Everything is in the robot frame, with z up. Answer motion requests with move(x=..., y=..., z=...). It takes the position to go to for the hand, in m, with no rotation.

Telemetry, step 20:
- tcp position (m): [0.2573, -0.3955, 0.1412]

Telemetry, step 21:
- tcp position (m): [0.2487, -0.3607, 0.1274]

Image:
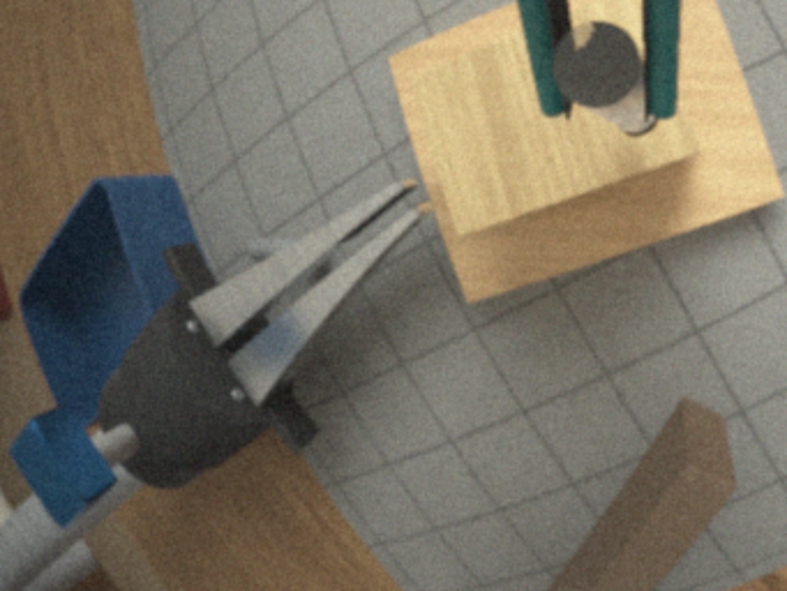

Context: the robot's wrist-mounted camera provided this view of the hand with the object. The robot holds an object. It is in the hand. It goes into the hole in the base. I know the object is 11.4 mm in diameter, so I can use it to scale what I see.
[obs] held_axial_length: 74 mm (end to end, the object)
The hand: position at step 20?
[0.2573, -0.3955, 0.1412]
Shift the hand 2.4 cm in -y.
move(x=0.2487, y=-0.3847, z=0.1274)
